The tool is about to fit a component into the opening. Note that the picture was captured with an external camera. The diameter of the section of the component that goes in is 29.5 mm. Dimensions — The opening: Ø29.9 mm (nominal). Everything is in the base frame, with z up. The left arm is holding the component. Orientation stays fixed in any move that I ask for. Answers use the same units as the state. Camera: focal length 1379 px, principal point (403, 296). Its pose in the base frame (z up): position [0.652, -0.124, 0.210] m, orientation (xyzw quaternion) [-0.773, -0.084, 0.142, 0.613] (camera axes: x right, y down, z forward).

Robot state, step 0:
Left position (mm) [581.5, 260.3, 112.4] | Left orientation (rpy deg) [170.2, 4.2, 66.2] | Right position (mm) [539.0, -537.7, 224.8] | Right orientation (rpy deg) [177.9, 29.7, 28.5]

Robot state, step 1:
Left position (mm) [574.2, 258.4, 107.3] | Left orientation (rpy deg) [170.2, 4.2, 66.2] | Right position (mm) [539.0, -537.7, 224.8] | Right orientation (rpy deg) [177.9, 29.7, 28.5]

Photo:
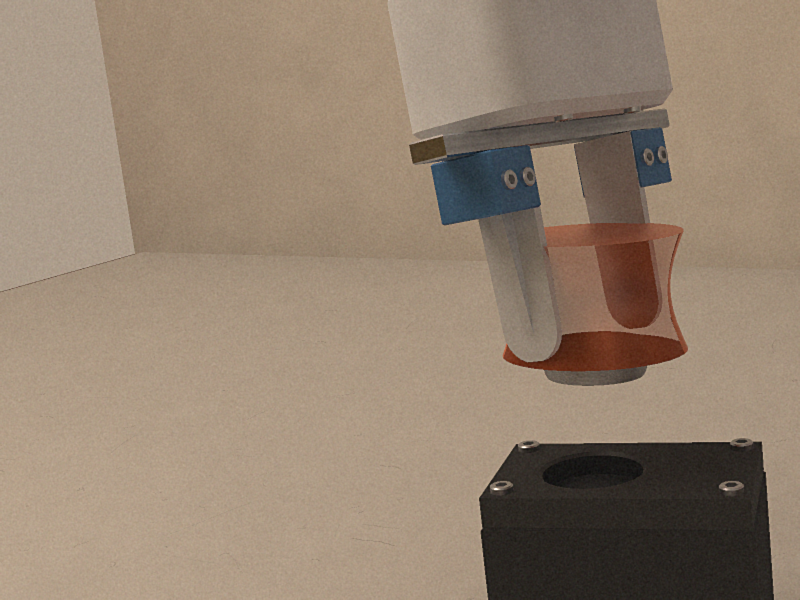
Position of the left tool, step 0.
[581.5, 260.3, 112.4]
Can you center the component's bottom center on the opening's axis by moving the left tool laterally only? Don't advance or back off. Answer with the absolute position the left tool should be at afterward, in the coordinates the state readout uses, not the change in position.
[570.2, 260.5, 107.3]
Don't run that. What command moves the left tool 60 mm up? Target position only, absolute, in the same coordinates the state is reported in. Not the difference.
[574.2, 258.4, 167.3]
